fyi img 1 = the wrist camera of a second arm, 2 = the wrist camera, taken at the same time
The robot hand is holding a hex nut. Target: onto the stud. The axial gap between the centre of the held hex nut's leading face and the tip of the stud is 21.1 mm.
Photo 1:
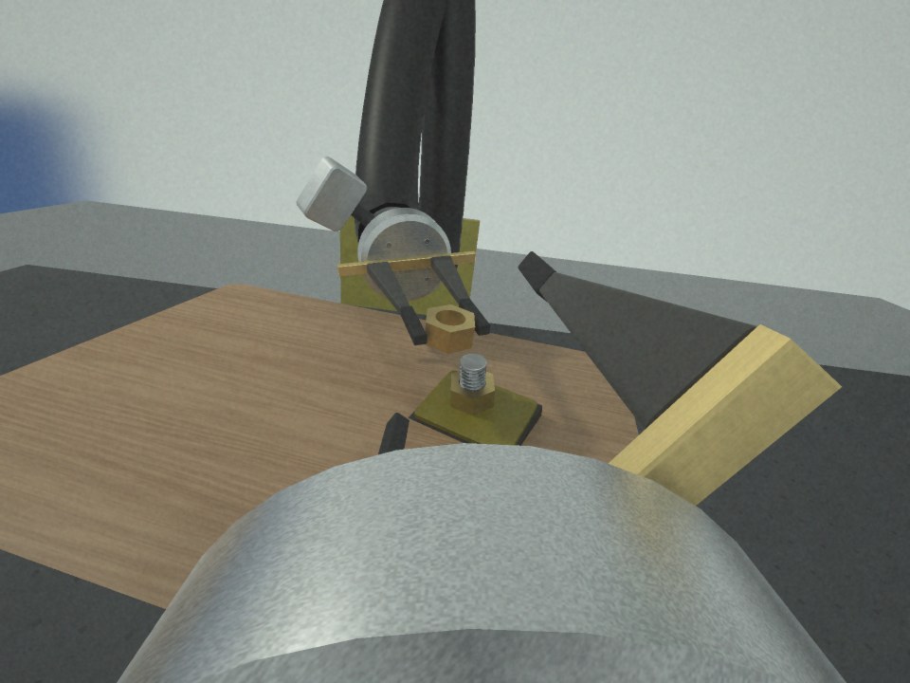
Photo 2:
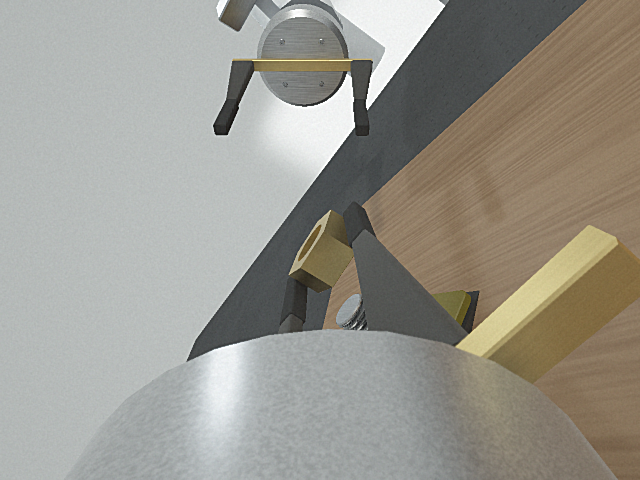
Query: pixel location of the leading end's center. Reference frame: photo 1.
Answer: [447, 339]
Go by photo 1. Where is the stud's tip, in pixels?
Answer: [473, 361]
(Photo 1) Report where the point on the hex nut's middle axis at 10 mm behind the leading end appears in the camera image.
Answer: [449, 326]
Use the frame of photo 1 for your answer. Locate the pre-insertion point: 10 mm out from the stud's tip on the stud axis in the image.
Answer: [473, 350]
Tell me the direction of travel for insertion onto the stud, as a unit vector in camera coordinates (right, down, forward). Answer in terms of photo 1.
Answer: [-0.01, 0.81, 0.59]
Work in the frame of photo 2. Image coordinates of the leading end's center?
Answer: [339, 261]
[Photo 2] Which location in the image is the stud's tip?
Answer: [347, 308]
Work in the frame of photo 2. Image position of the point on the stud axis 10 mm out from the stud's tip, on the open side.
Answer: [332, 296]
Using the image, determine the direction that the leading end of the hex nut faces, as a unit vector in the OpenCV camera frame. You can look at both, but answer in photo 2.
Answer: [0.84, 0.52, 0.17]
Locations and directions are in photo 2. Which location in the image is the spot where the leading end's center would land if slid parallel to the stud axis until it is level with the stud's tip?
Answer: [372, 287]
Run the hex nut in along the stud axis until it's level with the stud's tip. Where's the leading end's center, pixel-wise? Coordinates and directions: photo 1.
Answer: [448, 363]
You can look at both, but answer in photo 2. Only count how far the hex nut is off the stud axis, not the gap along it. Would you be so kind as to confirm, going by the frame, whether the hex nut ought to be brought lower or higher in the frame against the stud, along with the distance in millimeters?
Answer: Lower, 15.7 mm
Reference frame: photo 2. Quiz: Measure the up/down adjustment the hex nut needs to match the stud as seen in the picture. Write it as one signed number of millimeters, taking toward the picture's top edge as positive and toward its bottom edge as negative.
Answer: -15.7 mm
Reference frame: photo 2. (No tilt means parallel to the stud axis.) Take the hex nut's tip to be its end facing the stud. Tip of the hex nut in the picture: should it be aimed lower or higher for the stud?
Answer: lower
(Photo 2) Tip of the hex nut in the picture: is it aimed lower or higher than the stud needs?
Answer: higher
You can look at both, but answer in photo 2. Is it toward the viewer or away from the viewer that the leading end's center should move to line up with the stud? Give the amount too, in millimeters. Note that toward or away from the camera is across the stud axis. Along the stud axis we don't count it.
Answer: away, 9.4 mm
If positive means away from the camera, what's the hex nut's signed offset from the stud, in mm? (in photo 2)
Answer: -9.4 mm
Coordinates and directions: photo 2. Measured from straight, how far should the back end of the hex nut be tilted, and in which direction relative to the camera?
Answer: 2°, toward the camera
